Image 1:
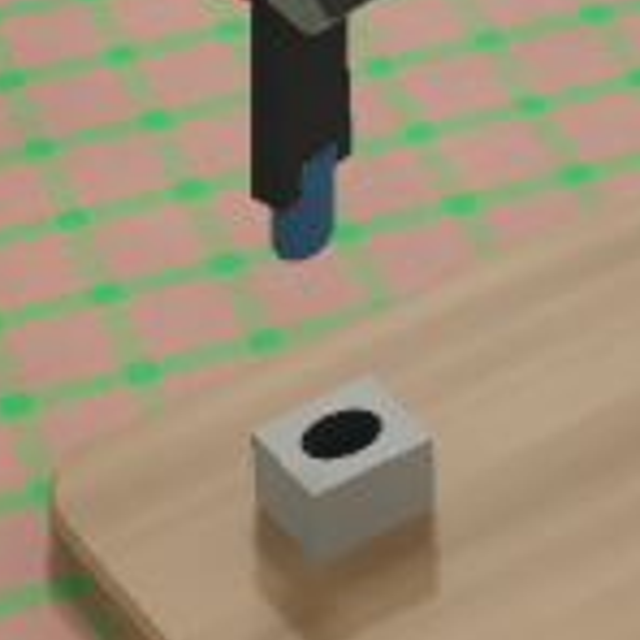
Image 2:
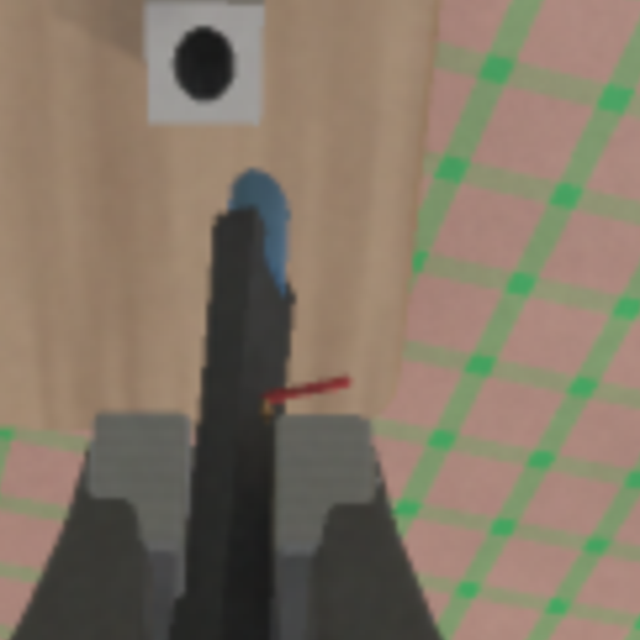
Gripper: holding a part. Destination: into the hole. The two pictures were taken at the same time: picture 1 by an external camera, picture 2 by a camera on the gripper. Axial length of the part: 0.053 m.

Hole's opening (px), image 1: [341, 434]
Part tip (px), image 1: [303, 241]
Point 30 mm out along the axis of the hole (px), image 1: [325, 168]
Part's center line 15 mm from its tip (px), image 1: [300, 105]
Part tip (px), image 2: [260, 197]
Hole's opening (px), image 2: [204, 65]
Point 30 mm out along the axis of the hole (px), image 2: [194, 282]
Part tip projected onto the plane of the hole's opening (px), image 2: [260, 69]
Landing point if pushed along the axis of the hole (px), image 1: [314, 401]
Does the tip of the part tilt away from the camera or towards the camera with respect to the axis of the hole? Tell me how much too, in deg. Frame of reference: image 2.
Towards, 1°
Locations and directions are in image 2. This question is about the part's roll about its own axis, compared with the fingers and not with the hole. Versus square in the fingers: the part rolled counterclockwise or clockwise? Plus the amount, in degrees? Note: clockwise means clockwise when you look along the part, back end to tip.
Counterclockwise, 20°
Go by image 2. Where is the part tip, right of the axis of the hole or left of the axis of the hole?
Right
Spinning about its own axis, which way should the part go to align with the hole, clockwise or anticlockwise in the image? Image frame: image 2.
It should go clockwise.
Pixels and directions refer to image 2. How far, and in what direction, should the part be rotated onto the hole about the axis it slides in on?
20 degrees clockwise
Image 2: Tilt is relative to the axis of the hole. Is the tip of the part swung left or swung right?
It's swung right.
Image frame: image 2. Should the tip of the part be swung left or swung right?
It should be swung left.
